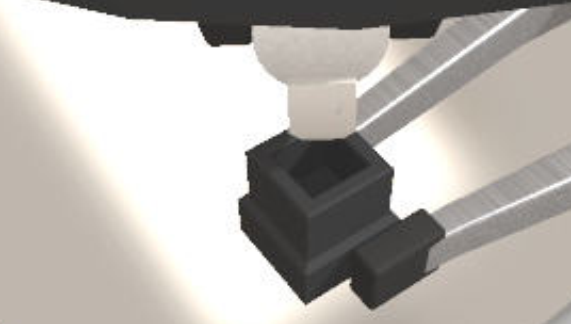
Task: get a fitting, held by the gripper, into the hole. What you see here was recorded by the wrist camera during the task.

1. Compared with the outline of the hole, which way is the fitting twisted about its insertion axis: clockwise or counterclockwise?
It's twisted clockwise.

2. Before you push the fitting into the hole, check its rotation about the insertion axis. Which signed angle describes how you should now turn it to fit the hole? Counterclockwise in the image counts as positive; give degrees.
+35°

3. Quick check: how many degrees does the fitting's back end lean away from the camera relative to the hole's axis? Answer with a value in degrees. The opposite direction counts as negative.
-1

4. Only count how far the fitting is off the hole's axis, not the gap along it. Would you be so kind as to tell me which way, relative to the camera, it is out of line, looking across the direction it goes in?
Away from the camera

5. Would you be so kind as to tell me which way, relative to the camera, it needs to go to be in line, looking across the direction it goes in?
Toward the camera

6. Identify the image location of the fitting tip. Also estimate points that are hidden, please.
(321, 124)

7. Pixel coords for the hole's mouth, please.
(319, 158)

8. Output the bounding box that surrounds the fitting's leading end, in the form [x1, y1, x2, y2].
[301, 108, 342, 140]

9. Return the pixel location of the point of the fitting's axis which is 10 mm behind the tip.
(321, 79)

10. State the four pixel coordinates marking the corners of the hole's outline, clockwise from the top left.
(269, 152), (326, 121), (369, 164), (311, 197)

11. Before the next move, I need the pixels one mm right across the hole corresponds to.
6.1

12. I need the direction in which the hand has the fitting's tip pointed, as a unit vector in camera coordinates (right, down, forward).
[0.05, 0.56, 0.82]

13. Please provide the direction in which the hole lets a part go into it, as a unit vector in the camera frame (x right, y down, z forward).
[0.03, 0.58, 0.82]

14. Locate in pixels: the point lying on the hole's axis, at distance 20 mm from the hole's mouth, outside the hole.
(321, 68)

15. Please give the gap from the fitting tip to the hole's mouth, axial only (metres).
0.006

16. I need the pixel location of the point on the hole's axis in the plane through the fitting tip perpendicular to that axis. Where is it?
(319, 133)

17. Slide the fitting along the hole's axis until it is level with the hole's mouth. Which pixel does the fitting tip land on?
(321, 149)

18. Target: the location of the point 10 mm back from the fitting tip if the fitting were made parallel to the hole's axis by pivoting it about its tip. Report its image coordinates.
(322, 78)

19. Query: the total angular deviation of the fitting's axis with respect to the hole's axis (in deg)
2
